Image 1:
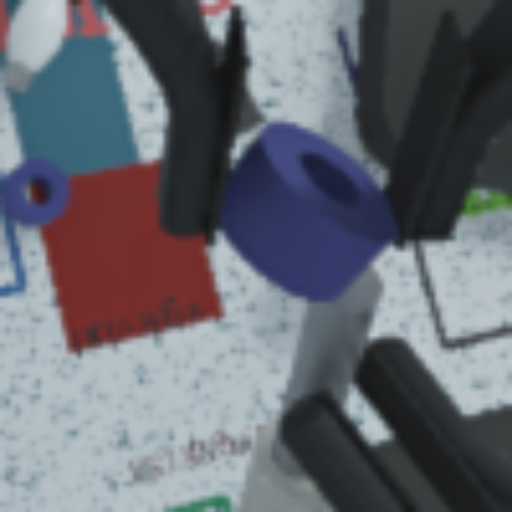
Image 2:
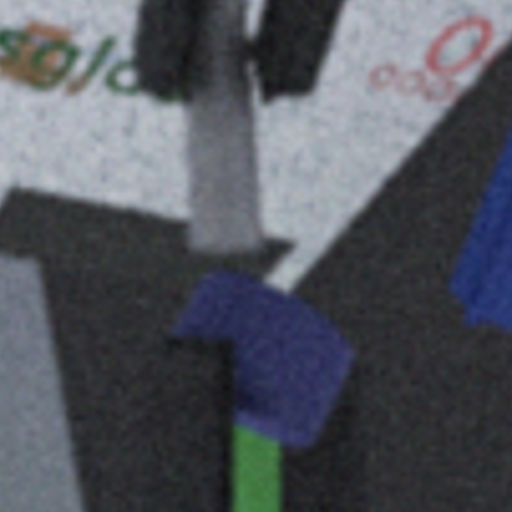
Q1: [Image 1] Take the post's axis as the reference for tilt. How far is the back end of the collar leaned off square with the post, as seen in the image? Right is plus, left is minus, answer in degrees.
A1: 25°

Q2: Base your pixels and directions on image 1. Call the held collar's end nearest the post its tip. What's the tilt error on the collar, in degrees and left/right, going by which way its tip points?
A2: 25° left

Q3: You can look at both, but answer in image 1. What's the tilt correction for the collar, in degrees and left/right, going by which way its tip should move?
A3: 25° right

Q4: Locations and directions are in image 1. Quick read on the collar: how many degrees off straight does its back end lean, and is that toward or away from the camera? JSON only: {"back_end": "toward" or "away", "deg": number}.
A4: {"back_end": "away", "deg": 25}

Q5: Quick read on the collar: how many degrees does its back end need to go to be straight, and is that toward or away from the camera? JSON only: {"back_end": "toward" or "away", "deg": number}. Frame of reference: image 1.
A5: {"back_end": "toward", "deg": 25}

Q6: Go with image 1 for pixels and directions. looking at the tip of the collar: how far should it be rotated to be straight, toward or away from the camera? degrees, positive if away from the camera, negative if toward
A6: +25°

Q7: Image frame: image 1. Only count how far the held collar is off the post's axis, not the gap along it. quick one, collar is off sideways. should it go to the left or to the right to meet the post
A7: to the right

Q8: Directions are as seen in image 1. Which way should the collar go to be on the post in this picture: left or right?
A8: right

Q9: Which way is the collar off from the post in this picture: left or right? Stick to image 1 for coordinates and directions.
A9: left
